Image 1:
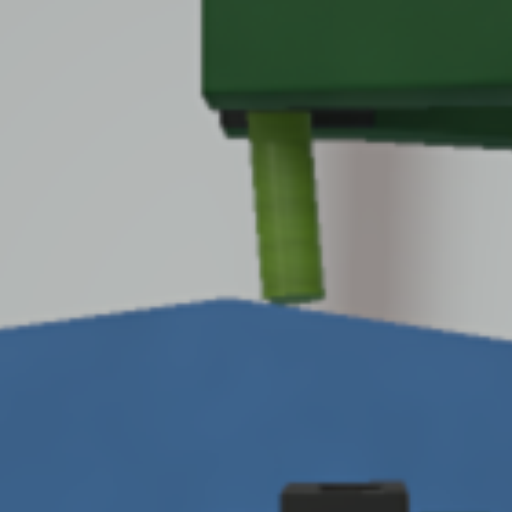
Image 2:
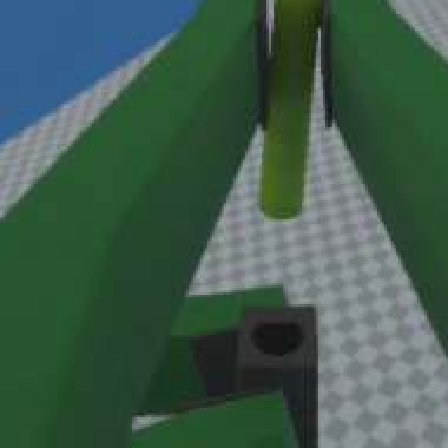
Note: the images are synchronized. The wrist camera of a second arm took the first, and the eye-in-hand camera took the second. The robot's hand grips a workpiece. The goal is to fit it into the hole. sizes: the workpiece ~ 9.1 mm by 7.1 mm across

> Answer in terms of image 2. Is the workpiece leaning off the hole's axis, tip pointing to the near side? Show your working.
If it were straight, the workpiece would be seen about 55° from end-on
It's seen about 59° from end-on
Its tail end leans 59 - 55 = 4° to the far side, so its tip points to the near side
=> Yes
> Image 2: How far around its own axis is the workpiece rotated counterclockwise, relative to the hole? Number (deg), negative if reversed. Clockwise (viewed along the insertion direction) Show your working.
Across its tip, its midline runs from (258, 202) to (302, 211)
Matched to the hole, that would run from (258, 205) to (302, 208)
So it's rolled about 14° clockwise
=> -14
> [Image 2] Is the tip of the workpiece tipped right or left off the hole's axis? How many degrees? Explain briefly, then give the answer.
Tip at (280, 206)
30 mm back along its center line: (292, 66)
If it were straight, that would be at (279, 69)
The difference has a component of 13.3 px right
At about 5.14 px/mm, that's 13.3 / 5.14 = 2.6 mm
Its tail end leans asin(2.6 / 30) = 5° that way, so its tip points left
=> Left, 5°
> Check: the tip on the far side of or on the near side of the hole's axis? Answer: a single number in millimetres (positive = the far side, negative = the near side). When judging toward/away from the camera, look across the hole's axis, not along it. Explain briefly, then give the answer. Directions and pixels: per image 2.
Image 2: tip at (280, 206), hole at (278, 334)
Image 1: tip at (290, 300), hole at (344, 487)
Let g be the gap along the axis, d the offset away from image 2's camera, and s the offset to the right in image 2
s ≈ 0.7 mm
In image 2 it looks 22.3 mm out along the axis: 0.74 g + 0.68 d = 22.3
In image 1 it looks -6.5 mm across the axis (right is positive): -1.0 d - 0.01 s = -6.5
Solving: g = 24.2 mm, d = 6.5 mm
=> +6.5
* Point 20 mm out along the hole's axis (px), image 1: (341, 332)
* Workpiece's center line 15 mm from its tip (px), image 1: (280, 185)
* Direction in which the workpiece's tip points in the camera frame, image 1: [0.08, 0.99, -0.07]
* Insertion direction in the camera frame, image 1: [0.02, 1.00, 0.02]
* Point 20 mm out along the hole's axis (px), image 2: (277, 247)
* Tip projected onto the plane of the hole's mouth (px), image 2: (281, 309)
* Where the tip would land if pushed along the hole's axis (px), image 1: (294, 488)
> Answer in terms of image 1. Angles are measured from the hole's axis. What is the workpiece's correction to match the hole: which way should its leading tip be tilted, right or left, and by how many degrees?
Left, 4 degrees
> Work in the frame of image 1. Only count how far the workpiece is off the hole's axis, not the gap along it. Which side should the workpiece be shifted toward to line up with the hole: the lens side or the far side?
the lens side
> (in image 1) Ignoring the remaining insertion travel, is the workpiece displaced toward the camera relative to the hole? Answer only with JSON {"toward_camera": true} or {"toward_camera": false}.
{"toward_camera": false}
